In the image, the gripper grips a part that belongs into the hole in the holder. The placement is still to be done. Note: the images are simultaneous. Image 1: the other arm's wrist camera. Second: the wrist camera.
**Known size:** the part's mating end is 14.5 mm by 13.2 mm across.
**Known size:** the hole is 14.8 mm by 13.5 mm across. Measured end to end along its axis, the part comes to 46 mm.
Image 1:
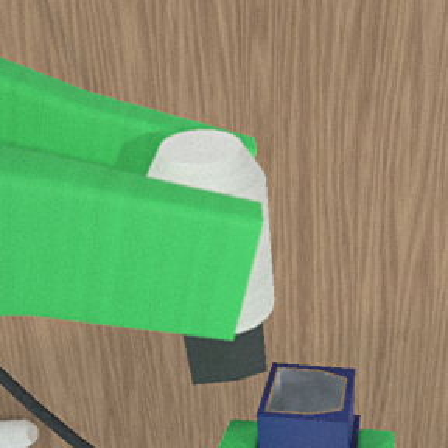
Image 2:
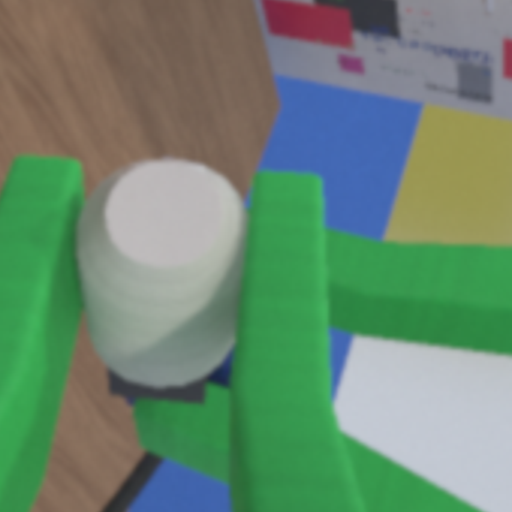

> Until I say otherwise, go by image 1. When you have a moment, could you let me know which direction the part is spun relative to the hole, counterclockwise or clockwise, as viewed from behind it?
Counterclockwise
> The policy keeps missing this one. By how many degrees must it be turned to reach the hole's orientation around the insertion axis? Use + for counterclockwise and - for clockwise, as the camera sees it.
-14°
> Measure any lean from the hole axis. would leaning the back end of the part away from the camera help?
yes
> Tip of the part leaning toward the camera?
No
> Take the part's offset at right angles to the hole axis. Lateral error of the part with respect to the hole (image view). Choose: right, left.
Left
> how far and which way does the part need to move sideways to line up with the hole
15.7 mm right
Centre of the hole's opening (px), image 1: (308, 391)
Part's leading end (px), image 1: (230, 359)
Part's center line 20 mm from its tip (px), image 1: (219, 279)
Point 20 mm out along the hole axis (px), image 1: (305, 314)
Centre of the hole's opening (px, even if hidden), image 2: (188, 271)
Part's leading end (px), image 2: (163, 349)
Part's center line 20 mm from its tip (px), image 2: (163, 298)
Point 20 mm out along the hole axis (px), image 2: (181, 215)
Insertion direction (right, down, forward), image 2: [0.00, 0.58, 0.82]
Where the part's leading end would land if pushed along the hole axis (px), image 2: (167, 370)
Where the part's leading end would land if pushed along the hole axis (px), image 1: (233, 393)
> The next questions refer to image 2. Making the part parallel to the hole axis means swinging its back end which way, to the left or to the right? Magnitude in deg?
4° left
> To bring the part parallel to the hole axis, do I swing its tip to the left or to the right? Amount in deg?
4° right
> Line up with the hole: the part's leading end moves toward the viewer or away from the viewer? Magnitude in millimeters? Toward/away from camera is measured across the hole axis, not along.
14.8 mm away
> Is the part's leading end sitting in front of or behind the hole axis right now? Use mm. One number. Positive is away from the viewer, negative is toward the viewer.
-14.8
